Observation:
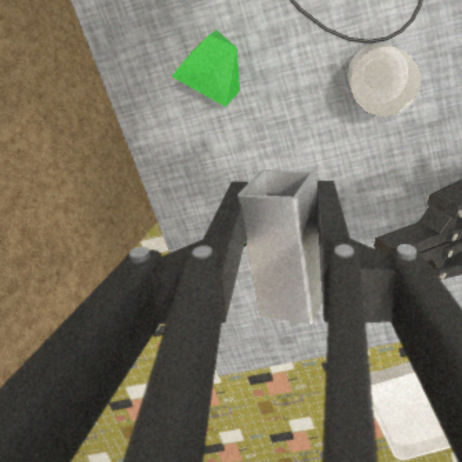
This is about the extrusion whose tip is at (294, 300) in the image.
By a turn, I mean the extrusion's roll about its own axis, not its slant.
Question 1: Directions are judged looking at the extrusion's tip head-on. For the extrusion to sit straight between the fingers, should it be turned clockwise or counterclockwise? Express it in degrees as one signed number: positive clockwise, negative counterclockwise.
18
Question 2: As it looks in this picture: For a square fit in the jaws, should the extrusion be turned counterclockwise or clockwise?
Counterclockwise
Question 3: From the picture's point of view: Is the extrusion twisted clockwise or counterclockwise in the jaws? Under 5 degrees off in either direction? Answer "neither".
Clockwise
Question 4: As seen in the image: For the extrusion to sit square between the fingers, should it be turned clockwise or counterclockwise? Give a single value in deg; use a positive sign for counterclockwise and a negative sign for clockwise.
18
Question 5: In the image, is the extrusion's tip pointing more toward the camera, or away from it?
Away
